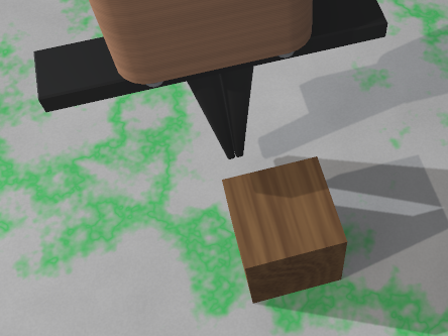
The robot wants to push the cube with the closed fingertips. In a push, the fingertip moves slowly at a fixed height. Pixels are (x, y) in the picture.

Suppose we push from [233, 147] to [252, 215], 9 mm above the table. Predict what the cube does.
It slides, and turns counterclockwise by about 10° (seen from above).
